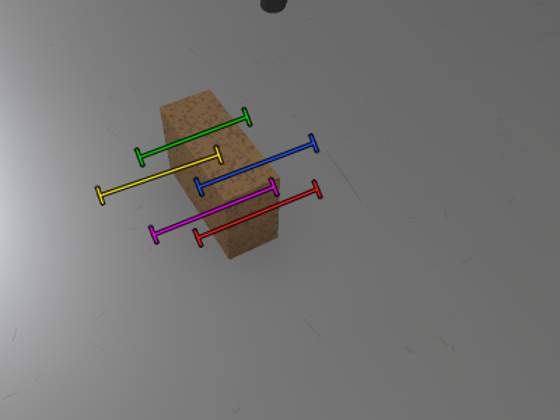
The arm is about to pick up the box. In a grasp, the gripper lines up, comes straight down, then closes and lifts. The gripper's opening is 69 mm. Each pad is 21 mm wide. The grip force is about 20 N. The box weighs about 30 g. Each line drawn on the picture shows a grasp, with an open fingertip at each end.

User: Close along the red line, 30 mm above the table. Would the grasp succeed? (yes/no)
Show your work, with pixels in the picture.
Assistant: Open fingertips: (197, 237) and (317, 189)
Way in: clear.
The fingers overlap it by 20 mm from their tips.
Width at the pads: 30 mm
Once gripped, the pads press on it head-on.
Weight: about 30 g
Center of mass: (219, 172), 36 mm horizontally from the middle of where it's gripped
The pads can hold that.
Answer: yes
